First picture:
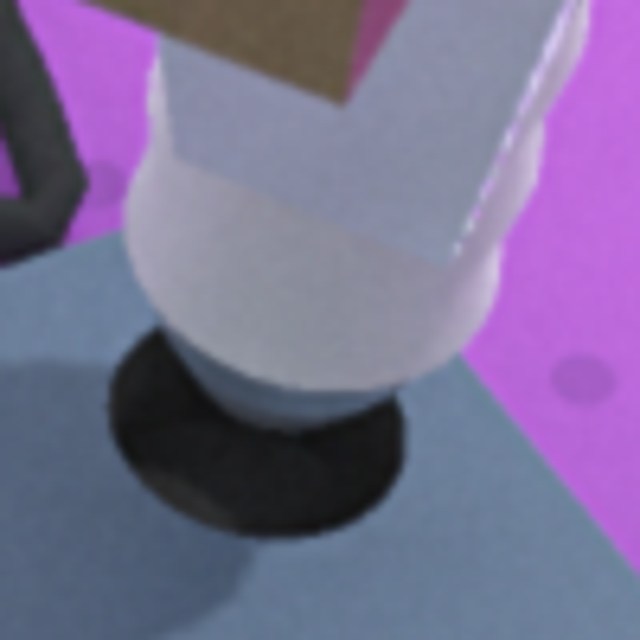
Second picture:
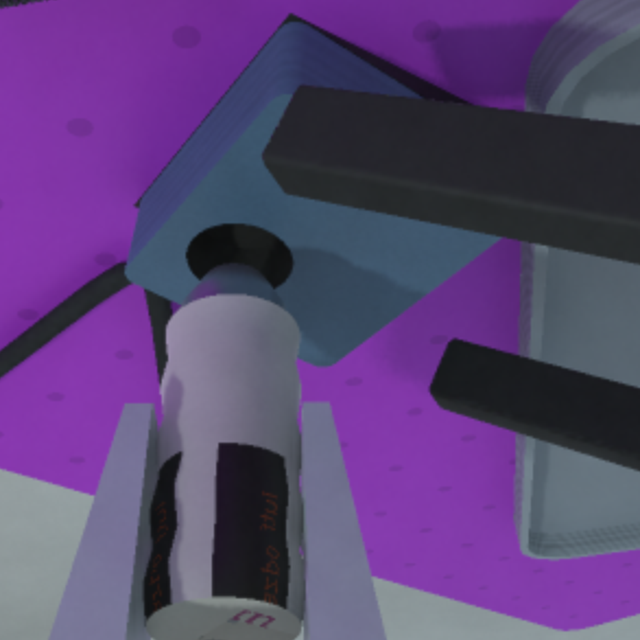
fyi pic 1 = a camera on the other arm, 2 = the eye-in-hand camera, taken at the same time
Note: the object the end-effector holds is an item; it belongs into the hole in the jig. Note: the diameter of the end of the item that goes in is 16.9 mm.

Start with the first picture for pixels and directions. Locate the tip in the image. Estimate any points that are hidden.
(280, 358)

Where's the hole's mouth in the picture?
(258, 419)

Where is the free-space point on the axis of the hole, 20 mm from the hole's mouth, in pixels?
(323, 179)

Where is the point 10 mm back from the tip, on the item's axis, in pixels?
(310, 247)

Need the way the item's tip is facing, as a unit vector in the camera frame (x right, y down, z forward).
[-0.16, 0.58, 0.80]

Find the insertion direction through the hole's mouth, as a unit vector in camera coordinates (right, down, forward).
[-0.17, 0.63, 0.76]

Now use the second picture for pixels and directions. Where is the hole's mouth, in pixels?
(239, 260)

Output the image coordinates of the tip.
(234, 284)

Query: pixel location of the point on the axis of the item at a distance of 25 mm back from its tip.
(230, 416)

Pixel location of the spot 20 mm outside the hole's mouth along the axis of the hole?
(227, 360)

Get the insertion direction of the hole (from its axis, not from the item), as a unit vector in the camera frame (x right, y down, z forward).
[0.06, -0.76, 0.64]

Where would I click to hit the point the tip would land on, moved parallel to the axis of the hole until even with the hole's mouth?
(237, 259)

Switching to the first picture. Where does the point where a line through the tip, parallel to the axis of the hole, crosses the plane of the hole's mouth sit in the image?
(264, 418)

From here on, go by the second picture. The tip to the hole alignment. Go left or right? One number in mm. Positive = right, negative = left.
0

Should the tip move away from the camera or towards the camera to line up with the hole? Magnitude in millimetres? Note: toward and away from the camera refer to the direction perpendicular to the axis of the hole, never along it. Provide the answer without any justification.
0 mm

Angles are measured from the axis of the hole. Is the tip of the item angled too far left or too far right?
Too far left

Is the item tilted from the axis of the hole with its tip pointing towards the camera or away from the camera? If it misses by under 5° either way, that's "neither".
neither
